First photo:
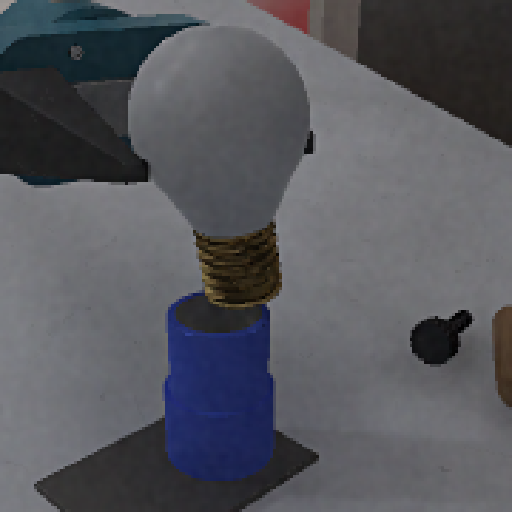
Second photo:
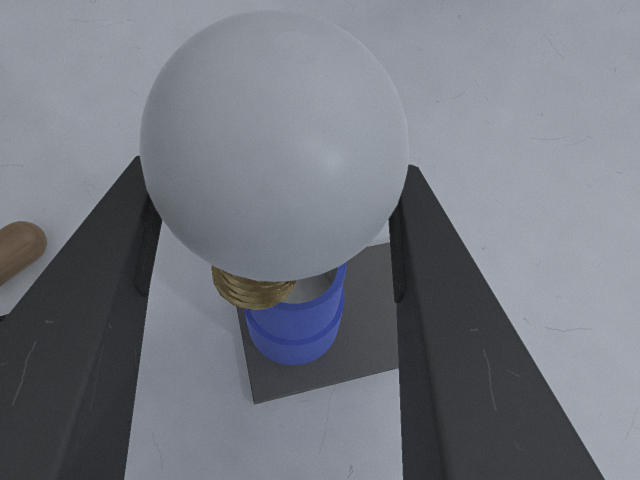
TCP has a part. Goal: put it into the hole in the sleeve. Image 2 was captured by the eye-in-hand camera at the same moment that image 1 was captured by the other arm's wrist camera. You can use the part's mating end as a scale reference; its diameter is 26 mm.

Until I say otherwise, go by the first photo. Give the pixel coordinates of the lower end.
(243, 290)
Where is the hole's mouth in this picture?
(218, 312)
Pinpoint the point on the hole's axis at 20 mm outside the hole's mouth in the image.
(217, 253)
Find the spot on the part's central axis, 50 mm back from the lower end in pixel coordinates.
(222, 143)
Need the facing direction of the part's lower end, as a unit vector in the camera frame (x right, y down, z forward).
[0.11, 0.84, 0.52]
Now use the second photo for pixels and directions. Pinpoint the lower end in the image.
(254, 271)
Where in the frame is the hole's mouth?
(294, 262)
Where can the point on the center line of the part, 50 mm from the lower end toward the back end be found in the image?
(273, 173)
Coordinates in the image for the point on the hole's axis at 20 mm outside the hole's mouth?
(294, 230)
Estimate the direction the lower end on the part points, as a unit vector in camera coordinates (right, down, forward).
[-0.21, 0.49, 0.85]
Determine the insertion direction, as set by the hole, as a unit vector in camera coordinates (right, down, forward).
[-0.06, 0.49, 0.87]
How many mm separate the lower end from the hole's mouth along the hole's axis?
2.7 mm
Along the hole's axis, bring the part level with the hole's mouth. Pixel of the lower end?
(255, 275)
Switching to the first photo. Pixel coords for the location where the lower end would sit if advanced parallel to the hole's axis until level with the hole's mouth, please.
(243, 298)
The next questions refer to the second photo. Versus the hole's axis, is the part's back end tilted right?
yes
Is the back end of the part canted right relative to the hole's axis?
yes
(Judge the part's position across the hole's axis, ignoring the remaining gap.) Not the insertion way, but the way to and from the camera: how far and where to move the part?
3.5 mm farther from the camera
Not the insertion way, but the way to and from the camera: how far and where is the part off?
3.5 mm too close to the camera
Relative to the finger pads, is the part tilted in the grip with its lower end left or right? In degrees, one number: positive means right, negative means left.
-8
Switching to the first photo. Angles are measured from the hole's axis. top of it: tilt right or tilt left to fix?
right
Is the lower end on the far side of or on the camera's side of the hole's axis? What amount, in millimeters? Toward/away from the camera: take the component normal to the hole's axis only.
far side, 9.8 mm
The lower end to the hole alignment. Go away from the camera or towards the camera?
towards
